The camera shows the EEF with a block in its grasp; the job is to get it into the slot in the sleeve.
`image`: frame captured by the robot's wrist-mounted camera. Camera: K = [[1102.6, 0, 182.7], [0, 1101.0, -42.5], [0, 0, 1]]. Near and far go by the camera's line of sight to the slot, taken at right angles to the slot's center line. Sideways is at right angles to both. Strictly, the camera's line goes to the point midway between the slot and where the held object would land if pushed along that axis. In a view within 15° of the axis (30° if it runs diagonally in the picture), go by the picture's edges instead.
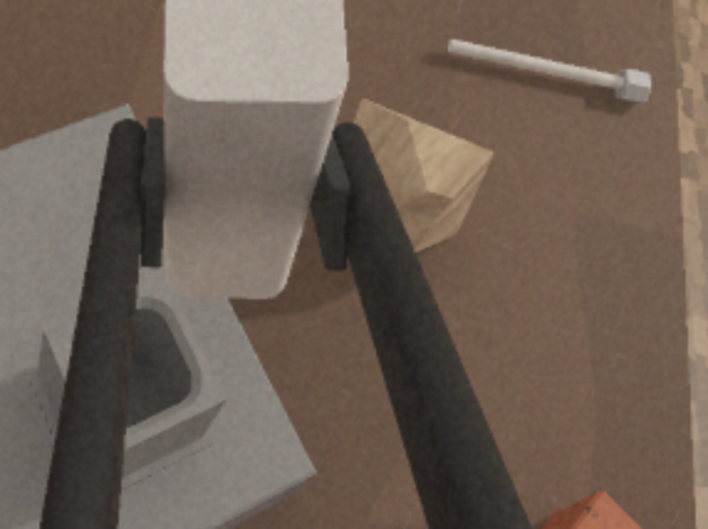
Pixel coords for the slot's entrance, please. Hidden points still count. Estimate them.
[134, 364]
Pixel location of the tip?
[225, 238]
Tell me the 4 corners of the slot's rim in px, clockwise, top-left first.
[66, 337], [157, 297], [202, 390], [108, 435]
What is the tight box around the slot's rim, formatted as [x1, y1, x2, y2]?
[66, 297, 202, 435]
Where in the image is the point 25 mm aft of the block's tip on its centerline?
[233, 176]
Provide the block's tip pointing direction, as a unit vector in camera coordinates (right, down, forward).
[-0.01, 0.54, 0.84]
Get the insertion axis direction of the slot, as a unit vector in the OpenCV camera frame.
[-0.15, 0.60, 0.79]
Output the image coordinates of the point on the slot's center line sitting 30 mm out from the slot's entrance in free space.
[151, 315]
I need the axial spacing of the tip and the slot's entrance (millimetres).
81.1
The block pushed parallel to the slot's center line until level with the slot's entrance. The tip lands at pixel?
[157, 391]
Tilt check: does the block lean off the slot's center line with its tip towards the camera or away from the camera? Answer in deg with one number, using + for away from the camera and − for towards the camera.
7
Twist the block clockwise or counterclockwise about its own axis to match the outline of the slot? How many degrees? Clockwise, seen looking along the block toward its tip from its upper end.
27° counterclockwise
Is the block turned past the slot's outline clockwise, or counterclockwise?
clockwise
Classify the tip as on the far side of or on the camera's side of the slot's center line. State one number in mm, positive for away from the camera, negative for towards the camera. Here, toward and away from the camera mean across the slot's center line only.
-3.3
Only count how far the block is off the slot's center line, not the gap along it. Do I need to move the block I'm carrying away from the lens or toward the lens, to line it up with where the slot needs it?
I need to move it away from the lens.
